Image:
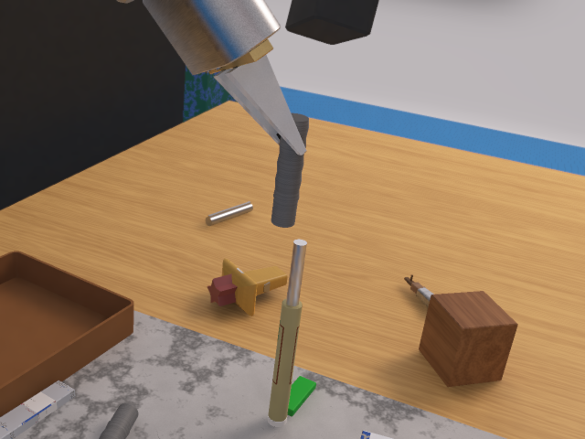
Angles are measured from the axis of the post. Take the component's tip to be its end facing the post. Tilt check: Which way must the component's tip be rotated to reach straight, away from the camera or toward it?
The tip must be rotated 2° toward the camera.

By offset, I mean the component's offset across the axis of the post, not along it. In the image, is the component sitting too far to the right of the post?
No

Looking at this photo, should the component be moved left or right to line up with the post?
It should be moved right.
